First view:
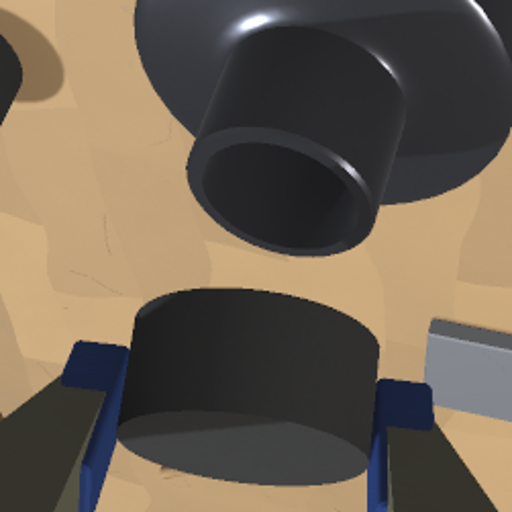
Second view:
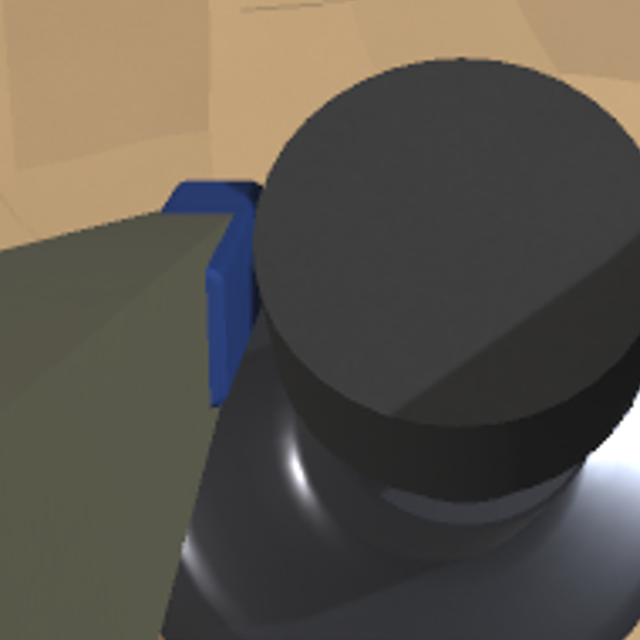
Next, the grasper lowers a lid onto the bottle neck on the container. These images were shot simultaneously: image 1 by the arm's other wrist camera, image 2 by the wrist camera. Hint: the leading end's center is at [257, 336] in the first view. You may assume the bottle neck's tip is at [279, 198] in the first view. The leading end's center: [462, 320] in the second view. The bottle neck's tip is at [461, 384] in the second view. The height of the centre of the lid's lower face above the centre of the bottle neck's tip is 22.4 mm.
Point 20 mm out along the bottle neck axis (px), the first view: [238, 314]
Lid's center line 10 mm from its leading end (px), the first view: [248, 408]
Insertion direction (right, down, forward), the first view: [0.25, -0.83, 0.49]
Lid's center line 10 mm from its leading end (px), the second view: [460, 267]
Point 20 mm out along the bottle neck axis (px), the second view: [496, 332]
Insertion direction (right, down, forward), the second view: [-0.14, 0.29, 0.95]
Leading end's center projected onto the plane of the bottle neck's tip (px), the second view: [427, 380]
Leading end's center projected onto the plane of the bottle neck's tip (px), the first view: [301, 206]

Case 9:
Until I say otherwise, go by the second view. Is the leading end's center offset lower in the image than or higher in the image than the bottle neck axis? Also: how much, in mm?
Higher, 0.3 mm

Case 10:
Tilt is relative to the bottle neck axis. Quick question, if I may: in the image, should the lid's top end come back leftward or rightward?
It should come back 9° rightward.

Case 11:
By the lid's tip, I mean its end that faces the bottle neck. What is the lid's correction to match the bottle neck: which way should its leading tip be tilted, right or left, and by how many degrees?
Left, 9 degrees

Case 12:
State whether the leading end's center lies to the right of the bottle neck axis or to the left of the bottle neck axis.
Left

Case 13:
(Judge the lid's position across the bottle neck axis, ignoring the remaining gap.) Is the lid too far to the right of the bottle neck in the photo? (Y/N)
N

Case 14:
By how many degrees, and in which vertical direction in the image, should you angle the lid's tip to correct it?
10° up
